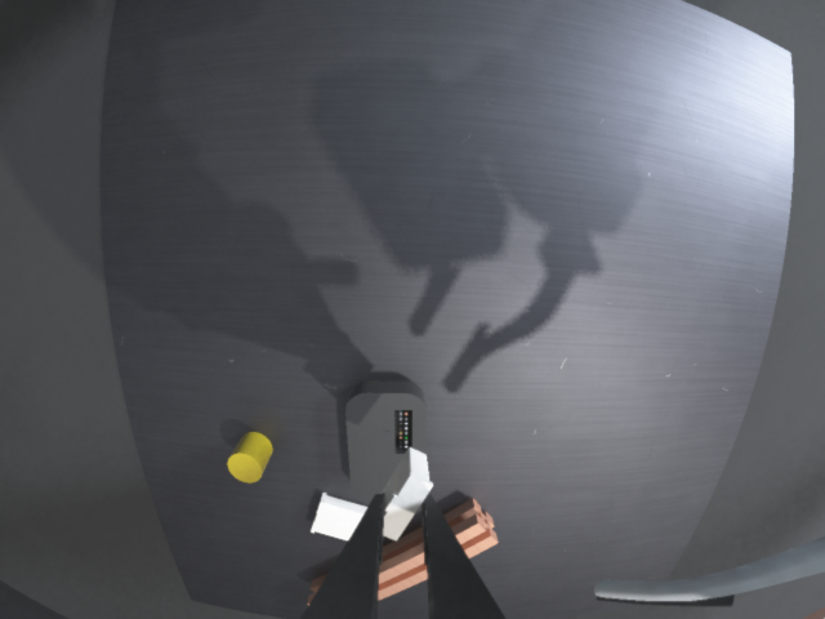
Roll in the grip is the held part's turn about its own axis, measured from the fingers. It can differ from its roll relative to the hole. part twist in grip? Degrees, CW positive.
+28°

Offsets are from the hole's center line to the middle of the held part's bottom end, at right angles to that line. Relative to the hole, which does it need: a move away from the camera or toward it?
away

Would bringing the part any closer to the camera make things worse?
Yes

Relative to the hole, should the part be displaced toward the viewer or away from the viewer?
Away from the viewer

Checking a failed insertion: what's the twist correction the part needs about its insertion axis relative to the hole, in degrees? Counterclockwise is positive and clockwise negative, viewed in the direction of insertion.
28°

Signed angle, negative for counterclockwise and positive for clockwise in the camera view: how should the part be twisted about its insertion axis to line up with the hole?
-28°

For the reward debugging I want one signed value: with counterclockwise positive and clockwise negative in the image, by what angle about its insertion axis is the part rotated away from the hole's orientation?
-28°

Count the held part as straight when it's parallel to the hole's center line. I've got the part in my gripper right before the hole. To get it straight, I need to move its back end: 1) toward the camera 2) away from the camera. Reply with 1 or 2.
2

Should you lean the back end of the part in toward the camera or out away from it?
away
